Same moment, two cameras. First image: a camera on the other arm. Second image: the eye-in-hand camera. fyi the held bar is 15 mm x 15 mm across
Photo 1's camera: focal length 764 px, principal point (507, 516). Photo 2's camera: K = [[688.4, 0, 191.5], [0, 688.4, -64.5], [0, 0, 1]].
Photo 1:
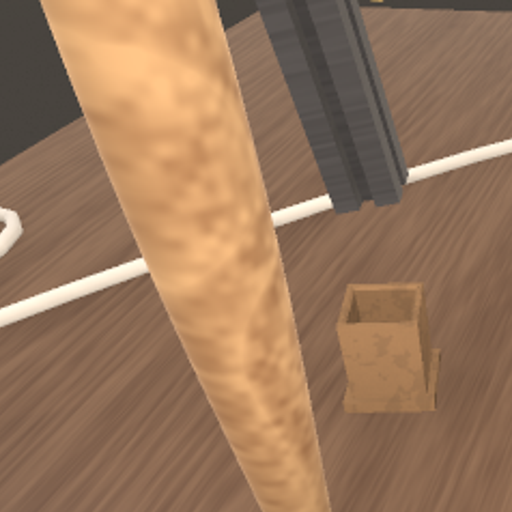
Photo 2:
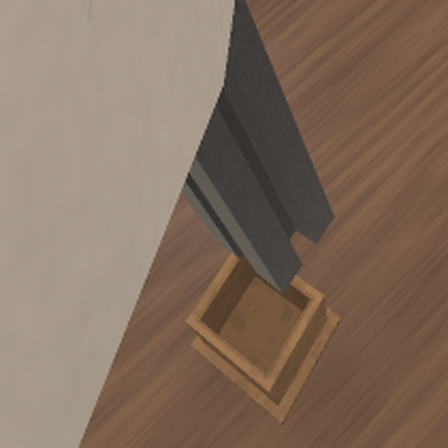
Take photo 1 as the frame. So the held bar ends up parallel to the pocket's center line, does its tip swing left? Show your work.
Tip at (373, 193)
30 mm back along its center line: (324, 49)
If it were straight, that would be at (350, 46)
The difference has a component of 25.7 px left
At about 5.0 px/mm, that's 25.7 / 5.0 = 5.1 mm
Its rear end leans asin(5.1 / 30) = 10° that way, so its tip points right
Answer: Yes

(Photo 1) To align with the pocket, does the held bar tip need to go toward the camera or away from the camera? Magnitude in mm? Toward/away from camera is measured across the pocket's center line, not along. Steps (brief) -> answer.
Photo 1: tip at (373, 193), pocket at (381, 303)
Photo 2: tip at (274, 228), pocket at (254, 308)
Let g be the gap along the axis, d the offset away from photo 1's camera, and s the offset to the right in photo 1
s ≈ 2.3 mm
In photo 1 it looks 24.3 mm out along the axis: 0.86 g + 0.5 d = 24.3
In photo 2 it looks 8.8 mm across the axis (right is positive): 0.78 d + 0.63 s = 8.8
Solving: g = 22.8 mm, d = 9.4 mm
Answer: 9.4 mm toward
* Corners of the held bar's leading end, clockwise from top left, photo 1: (348, 185), (408, 173), (399, 203), (336, 214)
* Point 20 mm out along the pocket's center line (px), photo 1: (368, 224)
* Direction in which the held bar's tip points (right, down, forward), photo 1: [0.20, 0.67, 0.71]
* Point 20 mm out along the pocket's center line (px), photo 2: (241, 281)
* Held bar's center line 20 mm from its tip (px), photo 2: (243, 175)
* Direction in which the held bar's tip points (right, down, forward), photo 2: [0.31, 0.69, 0.65]
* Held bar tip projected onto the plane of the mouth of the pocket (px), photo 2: (284, 265)
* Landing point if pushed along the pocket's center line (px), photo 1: (387, 283)
